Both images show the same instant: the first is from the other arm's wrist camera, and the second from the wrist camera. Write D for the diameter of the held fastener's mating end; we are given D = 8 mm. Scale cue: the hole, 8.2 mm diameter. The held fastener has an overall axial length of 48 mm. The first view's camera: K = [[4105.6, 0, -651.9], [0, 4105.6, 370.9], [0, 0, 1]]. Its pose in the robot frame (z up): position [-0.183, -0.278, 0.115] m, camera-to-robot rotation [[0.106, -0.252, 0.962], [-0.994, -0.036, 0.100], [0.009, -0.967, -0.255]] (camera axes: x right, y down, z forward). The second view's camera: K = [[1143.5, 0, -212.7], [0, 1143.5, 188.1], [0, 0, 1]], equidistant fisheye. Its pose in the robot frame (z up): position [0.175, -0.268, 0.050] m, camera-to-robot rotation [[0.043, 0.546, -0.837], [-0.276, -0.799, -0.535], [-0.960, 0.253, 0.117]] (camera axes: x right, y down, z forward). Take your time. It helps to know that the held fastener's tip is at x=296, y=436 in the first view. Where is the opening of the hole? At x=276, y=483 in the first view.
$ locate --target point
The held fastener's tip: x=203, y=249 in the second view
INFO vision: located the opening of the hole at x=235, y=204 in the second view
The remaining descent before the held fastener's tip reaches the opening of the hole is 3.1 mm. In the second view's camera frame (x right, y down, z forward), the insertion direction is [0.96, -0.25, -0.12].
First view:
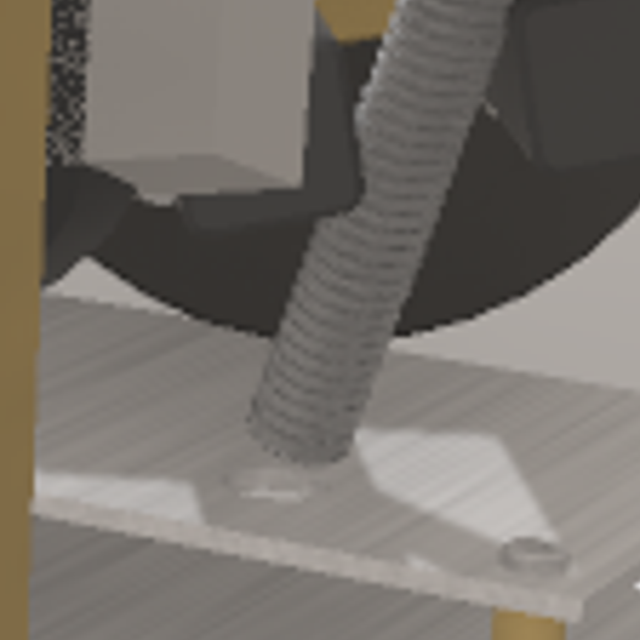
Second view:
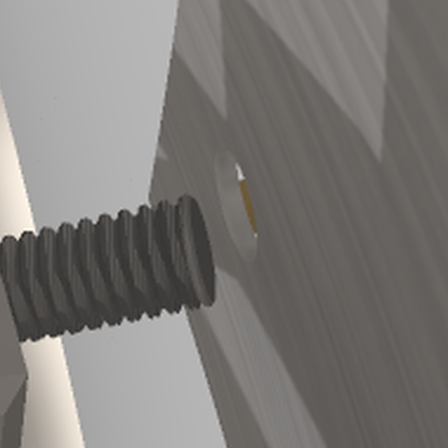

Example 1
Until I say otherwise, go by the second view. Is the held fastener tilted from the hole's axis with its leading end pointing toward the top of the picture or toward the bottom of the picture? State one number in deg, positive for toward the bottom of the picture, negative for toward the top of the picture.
2.9

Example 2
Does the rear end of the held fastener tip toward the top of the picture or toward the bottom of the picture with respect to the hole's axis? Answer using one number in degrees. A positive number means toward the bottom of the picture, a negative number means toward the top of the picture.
-2.9

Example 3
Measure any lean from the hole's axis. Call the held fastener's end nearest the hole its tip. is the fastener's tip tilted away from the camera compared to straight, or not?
no

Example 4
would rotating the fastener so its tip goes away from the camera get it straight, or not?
yes
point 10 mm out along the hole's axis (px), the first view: x=285, y=352
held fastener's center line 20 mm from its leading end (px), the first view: x=379, y=212
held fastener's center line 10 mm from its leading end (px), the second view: x=65, y=279
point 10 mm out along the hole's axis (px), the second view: x=97, y=242
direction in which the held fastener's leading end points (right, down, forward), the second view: [0.85, -0.22, -0.47]
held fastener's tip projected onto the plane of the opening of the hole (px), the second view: x=246, y=237
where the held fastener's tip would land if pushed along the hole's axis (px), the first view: x=294, y=477

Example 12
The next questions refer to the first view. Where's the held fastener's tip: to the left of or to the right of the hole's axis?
right

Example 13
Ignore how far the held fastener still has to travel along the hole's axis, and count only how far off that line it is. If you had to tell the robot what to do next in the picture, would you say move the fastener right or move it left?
I'd say move it left.

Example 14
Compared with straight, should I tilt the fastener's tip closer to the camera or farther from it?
Closer to the camera.

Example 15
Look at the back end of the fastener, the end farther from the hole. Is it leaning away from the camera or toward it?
Toward it

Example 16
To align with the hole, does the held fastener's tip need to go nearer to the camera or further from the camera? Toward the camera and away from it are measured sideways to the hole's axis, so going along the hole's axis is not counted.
nearer

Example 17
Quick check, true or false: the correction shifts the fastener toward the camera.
True
